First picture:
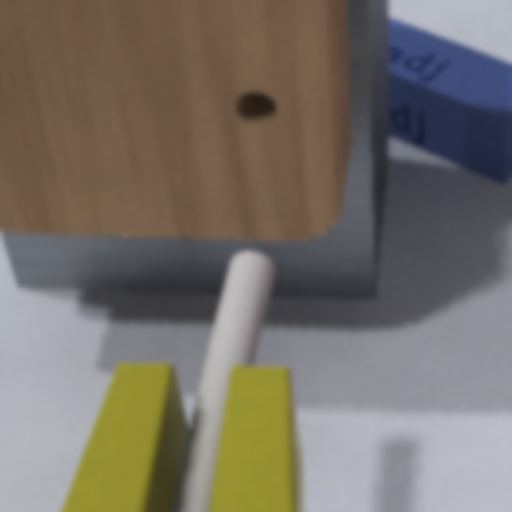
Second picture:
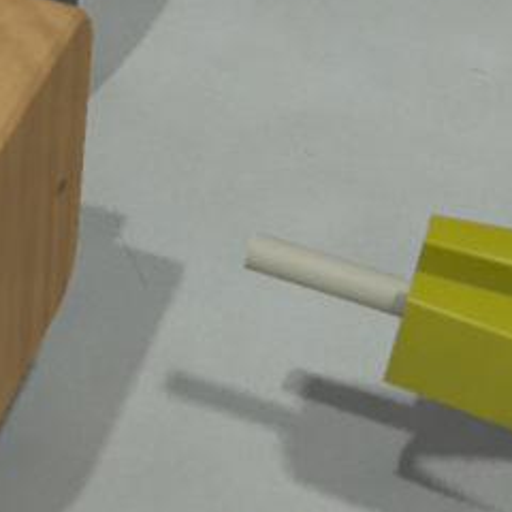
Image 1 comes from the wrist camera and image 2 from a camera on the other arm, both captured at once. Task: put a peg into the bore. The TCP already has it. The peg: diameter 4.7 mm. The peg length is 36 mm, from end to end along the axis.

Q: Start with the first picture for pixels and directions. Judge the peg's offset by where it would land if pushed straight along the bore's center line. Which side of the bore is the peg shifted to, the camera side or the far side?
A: The far side, 1.6 mm.

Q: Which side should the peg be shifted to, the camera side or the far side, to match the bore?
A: The camera side, 1.6 mm.

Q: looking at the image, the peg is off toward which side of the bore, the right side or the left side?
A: the right side

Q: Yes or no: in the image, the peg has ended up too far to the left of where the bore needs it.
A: No

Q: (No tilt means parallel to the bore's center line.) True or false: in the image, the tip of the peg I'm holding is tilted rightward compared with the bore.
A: True
